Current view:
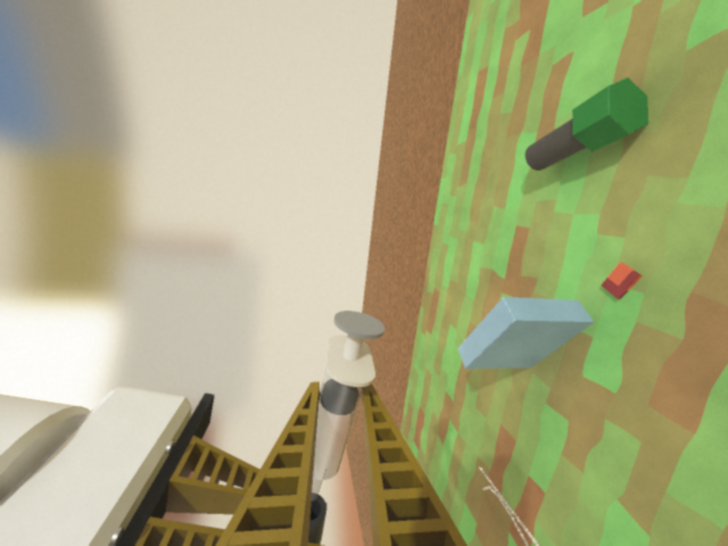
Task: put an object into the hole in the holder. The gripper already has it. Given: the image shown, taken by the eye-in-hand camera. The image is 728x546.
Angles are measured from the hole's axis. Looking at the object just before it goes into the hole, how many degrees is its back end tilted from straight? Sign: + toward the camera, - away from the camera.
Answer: -6°
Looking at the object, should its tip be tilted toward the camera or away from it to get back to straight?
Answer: away
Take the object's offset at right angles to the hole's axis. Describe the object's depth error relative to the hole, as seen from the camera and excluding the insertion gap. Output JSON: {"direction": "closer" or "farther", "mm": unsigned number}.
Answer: {"direction": "farther", "mm": 3}
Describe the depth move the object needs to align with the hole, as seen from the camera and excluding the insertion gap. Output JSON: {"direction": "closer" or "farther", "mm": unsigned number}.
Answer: {"direction": "closer", "mm": 3}
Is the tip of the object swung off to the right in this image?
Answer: No.
